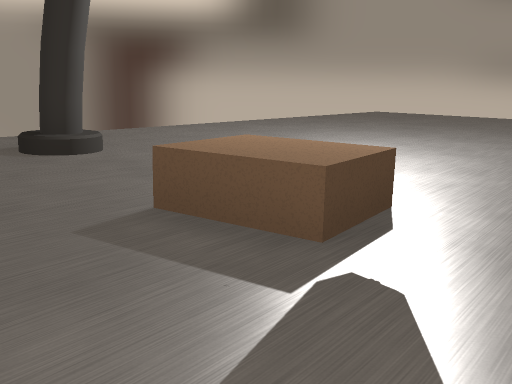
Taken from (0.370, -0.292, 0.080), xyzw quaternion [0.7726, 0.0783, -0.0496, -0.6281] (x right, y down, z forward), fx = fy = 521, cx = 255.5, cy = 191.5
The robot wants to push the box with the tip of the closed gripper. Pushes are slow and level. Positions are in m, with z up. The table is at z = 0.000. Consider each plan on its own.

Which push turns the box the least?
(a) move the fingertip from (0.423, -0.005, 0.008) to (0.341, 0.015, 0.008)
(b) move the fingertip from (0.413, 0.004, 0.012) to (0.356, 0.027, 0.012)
(b)

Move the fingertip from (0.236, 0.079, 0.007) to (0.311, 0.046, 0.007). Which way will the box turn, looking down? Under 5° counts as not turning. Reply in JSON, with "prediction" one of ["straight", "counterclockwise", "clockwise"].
{"prediction": "straight"}

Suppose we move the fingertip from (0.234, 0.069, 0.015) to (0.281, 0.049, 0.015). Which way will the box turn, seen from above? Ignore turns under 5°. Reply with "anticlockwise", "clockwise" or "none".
none

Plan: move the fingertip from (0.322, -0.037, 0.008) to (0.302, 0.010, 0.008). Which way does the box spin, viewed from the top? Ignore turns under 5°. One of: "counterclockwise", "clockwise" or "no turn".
clockwise

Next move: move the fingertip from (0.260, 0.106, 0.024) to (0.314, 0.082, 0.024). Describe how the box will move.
It slides, and turns clockwise by about 20° (seen from above).

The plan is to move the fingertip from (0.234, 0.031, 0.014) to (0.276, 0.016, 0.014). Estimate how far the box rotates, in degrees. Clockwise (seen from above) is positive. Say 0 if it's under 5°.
-16

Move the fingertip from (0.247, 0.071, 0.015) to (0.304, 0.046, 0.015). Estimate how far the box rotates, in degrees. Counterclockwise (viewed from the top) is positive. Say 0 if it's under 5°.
0

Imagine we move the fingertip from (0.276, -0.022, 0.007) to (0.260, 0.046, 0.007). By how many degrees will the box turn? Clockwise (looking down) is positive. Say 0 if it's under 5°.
25
